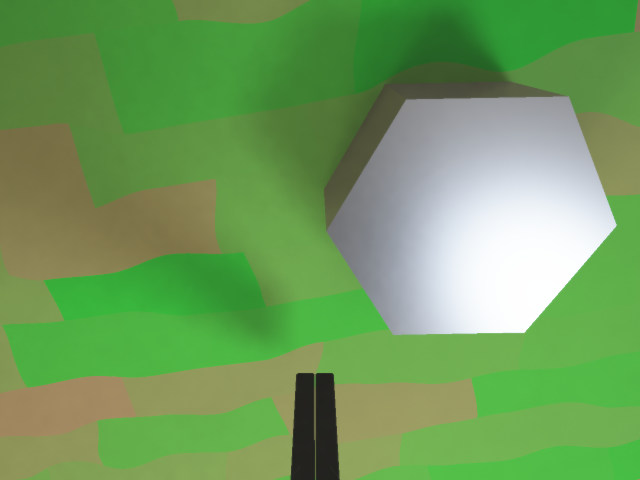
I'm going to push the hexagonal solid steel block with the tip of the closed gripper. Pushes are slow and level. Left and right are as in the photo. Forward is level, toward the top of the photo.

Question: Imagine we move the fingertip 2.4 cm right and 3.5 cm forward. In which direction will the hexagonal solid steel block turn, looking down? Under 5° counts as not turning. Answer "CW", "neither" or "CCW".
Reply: neither
